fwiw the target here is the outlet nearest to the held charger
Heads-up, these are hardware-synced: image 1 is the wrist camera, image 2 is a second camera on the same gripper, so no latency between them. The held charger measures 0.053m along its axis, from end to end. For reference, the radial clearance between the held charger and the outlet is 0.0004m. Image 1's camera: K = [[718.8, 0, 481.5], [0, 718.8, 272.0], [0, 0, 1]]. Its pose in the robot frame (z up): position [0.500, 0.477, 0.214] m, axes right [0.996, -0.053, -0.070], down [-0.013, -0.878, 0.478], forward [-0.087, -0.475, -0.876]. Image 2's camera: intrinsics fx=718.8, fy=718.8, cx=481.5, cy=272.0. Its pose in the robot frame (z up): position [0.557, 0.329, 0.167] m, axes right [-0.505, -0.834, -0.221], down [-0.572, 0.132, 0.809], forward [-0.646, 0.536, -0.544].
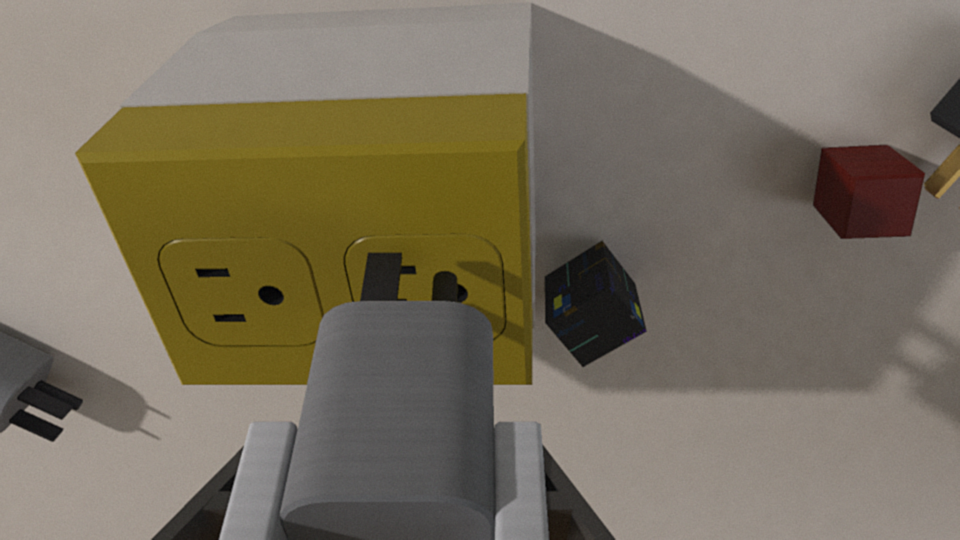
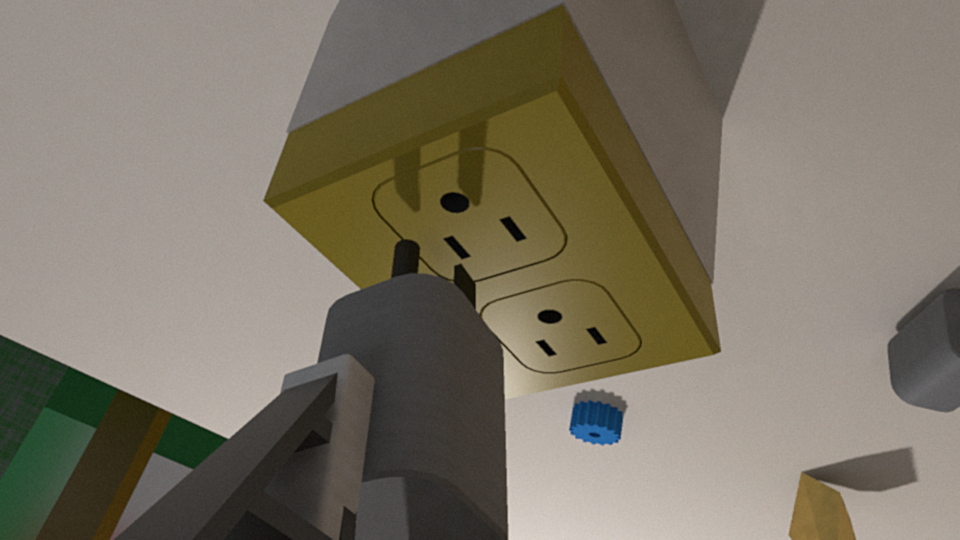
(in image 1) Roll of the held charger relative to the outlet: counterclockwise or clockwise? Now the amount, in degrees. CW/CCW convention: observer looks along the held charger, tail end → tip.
Clockwise, 3.9°

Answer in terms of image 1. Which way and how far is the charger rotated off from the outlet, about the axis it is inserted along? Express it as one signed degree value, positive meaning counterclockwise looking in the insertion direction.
-3.9°

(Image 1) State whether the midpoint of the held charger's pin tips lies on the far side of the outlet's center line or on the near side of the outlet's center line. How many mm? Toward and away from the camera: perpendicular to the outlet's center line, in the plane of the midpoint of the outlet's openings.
Near side, 10 mm

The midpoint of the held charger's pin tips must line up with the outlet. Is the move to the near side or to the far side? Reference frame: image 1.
Far side

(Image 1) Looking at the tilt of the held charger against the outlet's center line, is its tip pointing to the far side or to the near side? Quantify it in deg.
Near side, 6.1°

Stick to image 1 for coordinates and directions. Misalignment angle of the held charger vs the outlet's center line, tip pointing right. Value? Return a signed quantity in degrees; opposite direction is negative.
-4.8
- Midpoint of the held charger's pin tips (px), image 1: [414, 277]
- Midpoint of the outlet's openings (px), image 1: [427, 293]
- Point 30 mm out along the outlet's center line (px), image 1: [406, 401]
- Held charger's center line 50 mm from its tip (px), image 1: [392, 524]
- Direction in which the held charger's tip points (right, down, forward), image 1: [0.00, -0.71, 0.71]
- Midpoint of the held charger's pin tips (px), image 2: [423, 267]
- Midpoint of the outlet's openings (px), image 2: [471, 222]
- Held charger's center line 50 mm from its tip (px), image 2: [402, 515]
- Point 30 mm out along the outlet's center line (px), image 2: [454, 356]
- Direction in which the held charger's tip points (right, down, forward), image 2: [0.00, -0.71, 0.71]
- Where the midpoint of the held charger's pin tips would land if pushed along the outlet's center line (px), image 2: [428, 238]
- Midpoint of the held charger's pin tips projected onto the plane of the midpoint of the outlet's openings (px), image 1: [419, 255]

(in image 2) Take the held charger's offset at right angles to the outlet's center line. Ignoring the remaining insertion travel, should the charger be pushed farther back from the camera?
No.

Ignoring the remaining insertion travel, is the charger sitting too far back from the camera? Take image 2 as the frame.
Yes.

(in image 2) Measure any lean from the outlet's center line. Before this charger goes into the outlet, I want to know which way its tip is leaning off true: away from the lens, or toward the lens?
Away from the lens

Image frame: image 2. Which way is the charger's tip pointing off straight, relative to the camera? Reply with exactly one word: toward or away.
away
